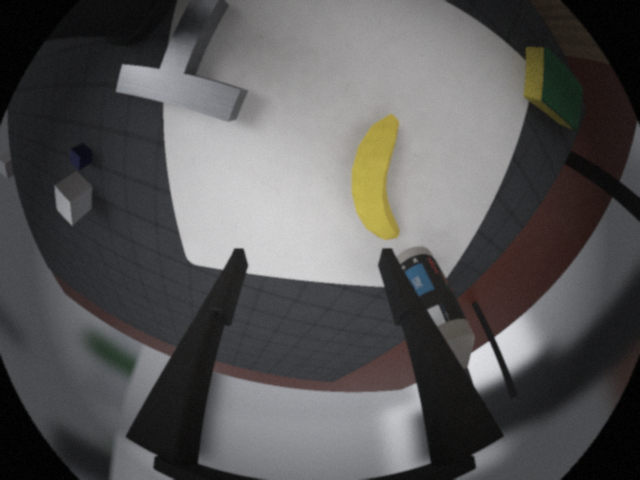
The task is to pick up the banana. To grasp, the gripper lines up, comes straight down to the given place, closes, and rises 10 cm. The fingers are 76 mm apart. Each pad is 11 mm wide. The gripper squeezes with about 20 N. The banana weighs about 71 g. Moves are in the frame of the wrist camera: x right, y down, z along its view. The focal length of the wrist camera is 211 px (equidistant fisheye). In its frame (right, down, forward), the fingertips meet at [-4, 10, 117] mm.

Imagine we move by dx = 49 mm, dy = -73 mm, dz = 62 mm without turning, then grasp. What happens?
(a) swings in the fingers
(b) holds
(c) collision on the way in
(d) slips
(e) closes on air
b

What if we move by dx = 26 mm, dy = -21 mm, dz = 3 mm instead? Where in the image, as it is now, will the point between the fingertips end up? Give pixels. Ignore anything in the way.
[358, 220]

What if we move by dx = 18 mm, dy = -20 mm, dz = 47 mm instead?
[338, 226]
